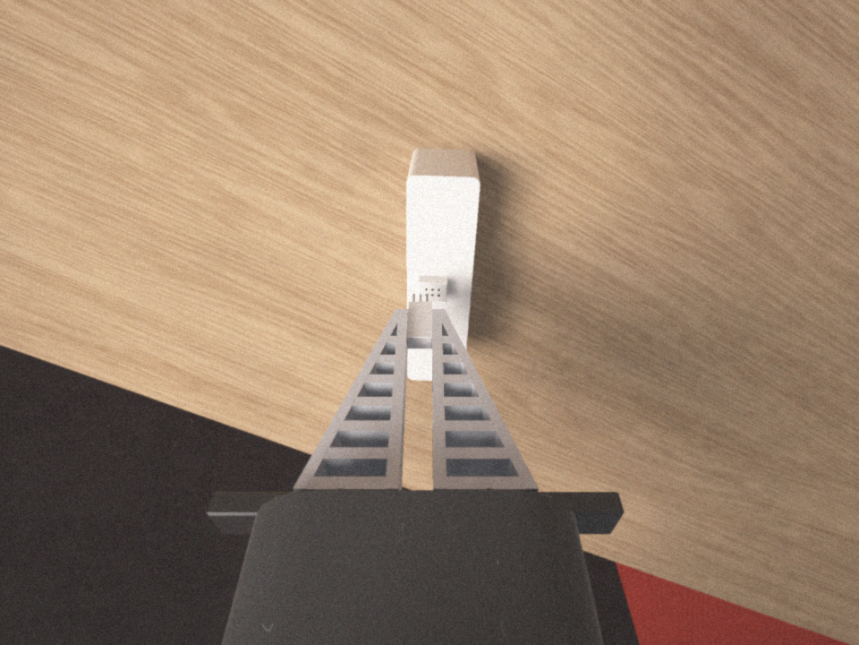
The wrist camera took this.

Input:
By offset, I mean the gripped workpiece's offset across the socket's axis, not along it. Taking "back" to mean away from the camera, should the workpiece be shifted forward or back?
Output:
back
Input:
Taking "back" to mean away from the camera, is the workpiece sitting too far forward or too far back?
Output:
too far forward
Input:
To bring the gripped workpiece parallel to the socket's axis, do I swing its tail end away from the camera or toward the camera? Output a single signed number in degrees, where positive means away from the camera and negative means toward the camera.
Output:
-9
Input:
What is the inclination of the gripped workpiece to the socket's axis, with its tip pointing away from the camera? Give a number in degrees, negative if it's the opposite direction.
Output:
-9
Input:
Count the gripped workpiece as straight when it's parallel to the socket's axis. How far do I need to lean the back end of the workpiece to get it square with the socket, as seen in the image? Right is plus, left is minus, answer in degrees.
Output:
-2°
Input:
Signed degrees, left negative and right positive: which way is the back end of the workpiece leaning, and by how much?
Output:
+2°
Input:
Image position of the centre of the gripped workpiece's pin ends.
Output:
(420, 297)
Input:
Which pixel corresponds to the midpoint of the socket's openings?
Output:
(432, 292)
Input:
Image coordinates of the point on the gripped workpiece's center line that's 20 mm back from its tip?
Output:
(419, 334)
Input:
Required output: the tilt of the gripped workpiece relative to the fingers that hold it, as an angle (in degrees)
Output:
0°
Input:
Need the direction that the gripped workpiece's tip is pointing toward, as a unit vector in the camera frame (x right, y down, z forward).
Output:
[0.00, -0.69, 0.72]
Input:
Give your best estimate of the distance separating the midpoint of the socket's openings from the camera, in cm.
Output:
19.5 cm
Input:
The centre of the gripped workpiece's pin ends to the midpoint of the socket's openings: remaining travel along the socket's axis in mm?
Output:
11.7 mm
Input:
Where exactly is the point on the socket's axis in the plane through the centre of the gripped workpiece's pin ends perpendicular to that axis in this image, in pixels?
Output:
(431, 308)
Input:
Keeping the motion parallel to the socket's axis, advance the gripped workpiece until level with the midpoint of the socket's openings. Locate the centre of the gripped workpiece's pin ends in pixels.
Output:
(422, 281)
